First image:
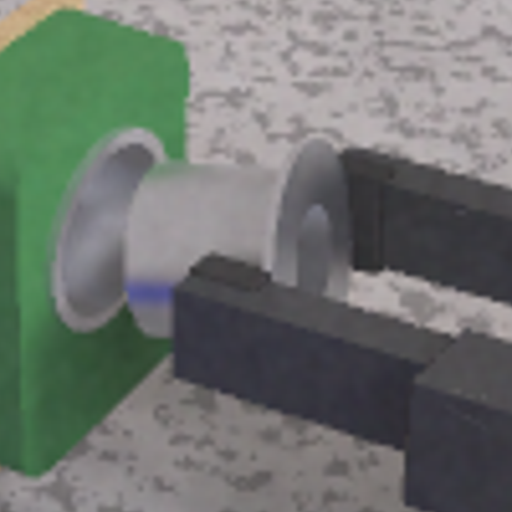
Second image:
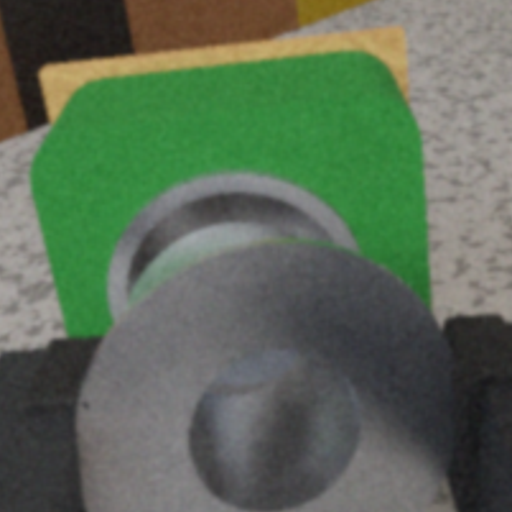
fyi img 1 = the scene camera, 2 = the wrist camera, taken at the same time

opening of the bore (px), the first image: (112, 230)
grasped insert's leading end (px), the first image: (159, 248)
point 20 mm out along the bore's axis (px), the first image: (198, 260)
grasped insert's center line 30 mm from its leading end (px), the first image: (301, 257)
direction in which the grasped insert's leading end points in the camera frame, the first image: [-0.94, -0.05, 0.33]
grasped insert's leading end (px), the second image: (237, 331)
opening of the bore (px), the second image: (238, 293)
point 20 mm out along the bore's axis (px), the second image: (236, 364)
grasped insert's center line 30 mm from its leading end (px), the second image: (272, 421)
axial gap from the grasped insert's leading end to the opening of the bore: 11.0 mm
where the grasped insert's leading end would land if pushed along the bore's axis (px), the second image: (238, 295)
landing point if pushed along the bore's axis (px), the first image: (112, 232)
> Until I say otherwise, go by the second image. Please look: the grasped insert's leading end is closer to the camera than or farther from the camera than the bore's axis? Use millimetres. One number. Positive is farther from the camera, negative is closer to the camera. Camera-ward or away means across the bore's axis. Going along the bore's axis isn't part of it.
+0.4
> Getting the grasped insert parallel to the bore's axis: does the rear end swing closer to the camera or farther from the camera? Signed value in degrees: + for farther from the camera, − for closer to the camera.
+12
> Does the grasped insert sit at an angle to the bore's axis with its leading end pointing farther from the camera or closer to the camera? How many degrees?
farther, 12°
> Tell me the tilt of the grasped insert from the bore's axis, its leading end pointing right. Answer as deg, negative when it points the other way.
-9
